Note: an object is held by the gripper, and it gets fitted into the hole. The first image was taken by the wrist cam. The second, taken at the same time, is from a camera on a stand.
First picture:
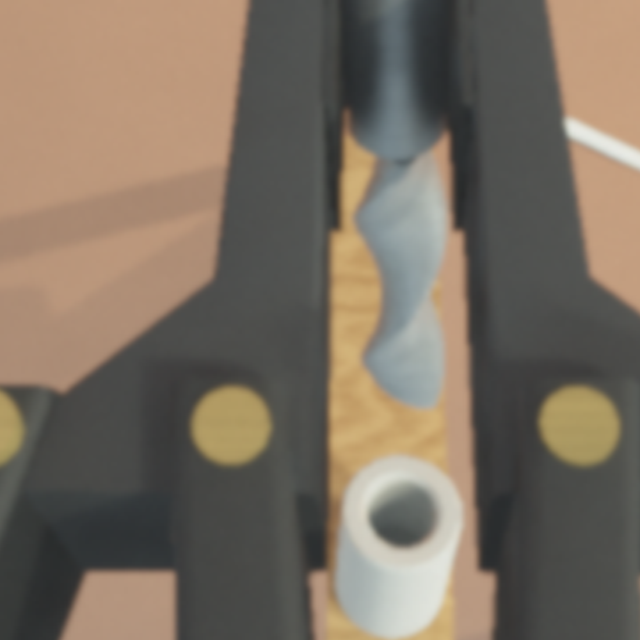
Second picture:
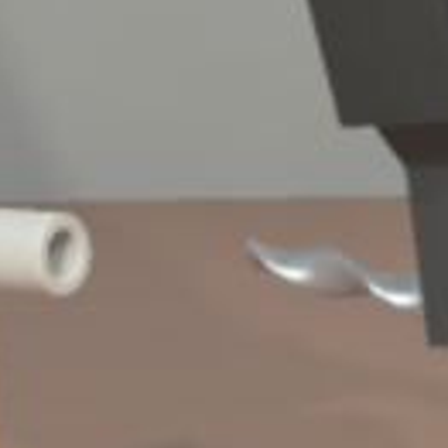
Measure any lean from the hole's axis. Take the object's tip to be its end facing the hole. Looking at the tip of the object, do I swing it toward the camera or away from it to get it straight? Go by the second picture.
Away

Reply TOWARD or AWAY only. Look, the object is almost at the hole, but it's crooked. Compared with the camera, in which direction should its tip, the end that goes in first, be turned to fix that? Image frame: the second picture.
AWAY

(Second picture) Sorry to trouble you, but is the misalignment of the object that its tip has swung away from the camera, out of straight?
No

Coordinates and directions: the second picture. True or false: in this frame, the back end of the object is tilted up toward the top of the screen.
False

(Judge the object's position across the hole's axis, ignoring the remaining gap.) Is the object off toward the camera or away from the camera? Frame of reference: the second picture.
away from the camera

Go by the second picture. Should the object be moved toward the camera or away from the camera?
toward the camera

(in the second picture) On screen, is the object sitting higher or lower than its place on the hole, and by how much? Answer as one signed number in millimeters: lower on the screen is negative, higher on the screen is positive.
+3 mm
